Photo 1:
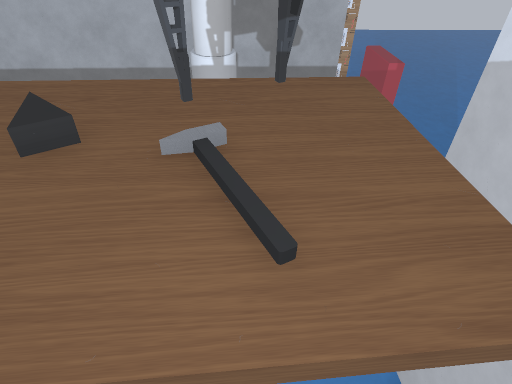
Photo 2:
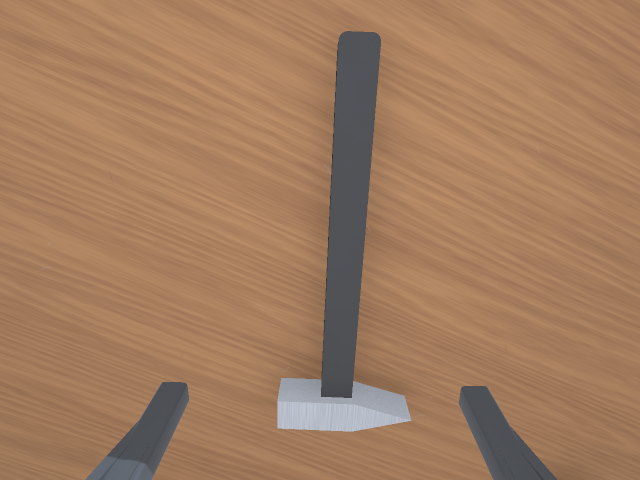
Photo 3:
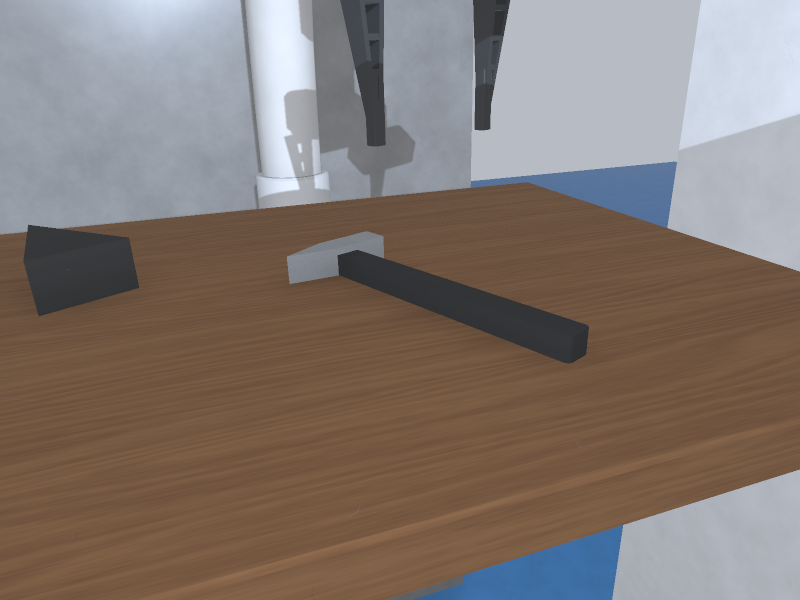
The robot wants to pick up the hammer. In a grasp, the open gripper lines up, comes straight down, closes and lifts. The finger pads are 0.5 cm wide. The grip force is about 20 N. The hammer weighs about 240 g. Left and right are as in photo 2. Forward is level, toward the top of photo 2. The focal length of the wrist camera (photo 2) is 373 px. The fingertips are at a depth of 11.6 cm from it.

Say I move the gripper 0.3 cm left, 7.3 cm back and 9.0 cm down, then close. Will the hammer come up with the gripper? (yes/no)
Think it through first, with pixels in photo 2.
Open fingertips: [249, 383] and [388, 385]
Their height above the table: 1.2 cm
Way in: clear.
The fingers overlap it by 0.3 cm from their tips.
Width at the pads: 1.8 cm
Once gripped, the pads press on it head-on.
Weight: about 240 g
Center of mass: [332, 384], 0.3 cm horizontally from the middle of where it's gripped
The pads can hold that.
Answer: yes

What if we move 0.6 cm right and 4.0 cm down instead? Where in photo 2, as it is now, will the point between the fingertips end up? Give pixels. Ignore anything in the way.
[337, 324]

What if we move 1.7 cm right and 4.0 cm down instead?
[365, 323]

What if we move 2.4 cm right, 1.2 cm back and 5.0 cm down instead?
[377, 335]

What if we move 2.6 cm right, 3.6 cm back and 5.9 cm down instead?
[377, 366]

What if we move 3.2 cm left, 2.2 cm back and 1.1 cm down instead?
[233, 419]

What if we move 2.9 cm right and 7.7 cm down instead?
[380, 284]

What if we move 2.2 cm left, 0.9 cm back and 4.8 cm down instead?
[274, 331]

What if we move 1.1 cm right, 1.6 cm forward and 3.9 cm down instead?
[352, 290]
